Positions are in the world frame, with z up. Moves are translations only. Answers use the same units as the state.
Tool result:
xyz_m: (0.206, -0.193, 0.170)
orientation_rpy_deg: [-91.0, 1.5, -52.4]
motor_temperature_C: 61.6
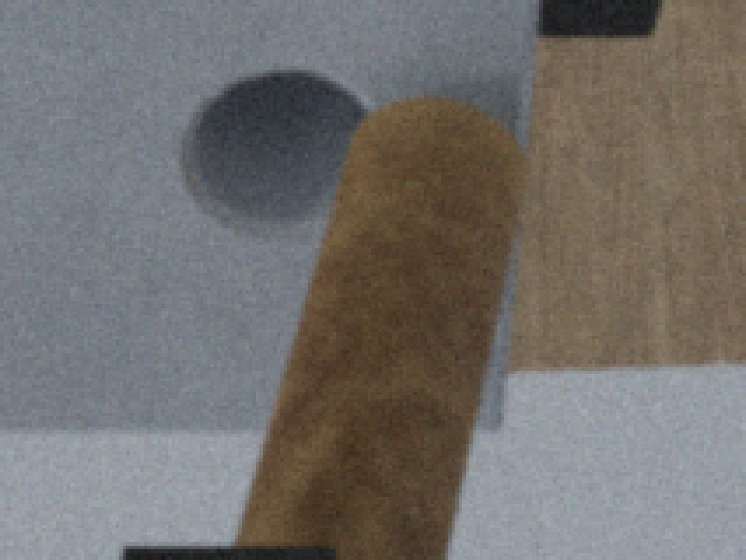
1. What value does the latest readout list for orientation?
[-91.0, 1.5, -52.4]
